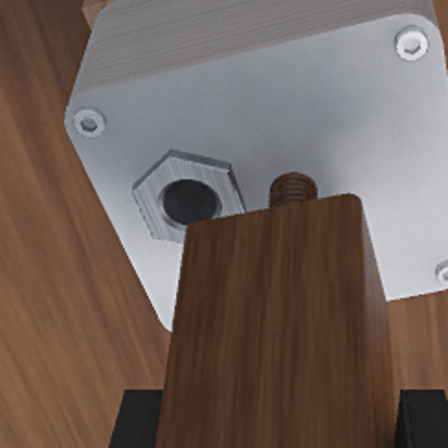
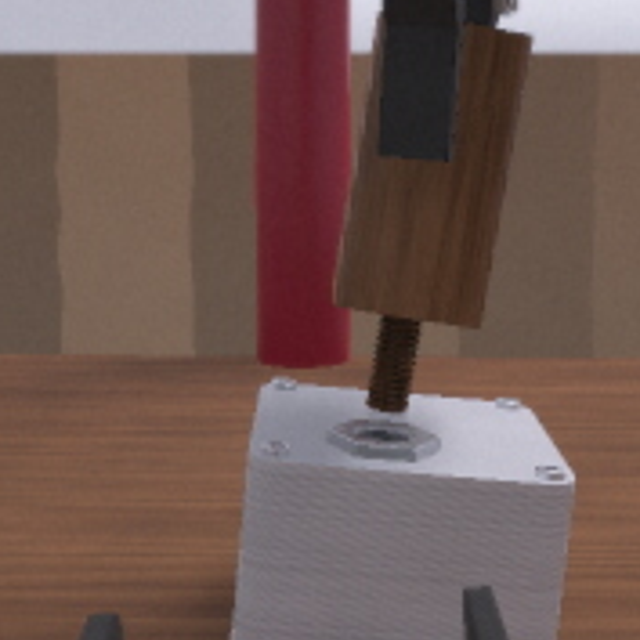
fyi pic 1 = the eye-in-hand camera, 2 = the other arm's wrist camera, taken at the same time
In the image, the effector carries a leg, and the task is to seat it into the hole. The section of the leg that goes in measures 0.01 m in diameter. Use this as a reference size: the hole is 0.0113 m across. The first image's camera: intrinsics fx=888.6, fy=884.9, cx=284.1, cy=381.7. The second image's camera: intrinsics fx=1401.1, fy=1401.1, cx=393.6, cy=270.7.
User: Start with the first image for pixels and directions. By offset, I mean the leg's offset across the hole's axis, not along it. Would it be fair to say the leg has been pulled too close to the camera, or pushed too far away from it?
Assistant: pulled
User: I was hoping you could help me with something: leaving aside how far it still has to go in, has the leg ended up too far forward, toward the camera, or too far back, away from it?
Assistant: forward
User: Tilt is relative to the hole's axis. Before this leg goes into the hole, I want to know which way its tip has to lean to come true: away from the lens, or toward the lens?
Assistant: Away from the lens
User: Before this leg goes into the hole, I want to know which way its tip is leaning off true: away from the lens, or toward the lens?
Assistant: Toward the lens
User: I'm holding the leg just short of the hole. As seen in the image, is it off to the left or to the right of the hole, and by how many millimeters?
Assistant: To the right, 20.9 mm
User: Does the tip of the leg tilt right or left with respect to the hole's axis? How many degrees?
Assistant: right, 1°
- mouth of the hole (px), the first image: [189, 206]
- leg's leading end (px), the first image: [293, 190]
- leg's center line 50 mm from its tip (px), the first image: [288, 382]
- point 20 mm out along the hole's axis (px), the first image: [181, 268]
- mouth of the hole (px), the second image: [384, 432]
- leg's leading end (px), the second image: [385, 407]
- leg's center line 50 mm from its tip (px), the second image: [424, 187]
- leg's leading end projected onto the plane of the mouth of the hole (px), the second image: [385, 409]
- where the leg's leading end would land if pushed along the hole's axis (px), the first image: [293, 189]
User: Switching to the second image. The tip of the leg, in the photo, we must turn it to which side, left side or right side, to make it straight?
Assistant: right
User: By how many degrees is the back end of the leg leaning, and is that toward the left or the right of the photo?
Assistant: 4°, toward the right.
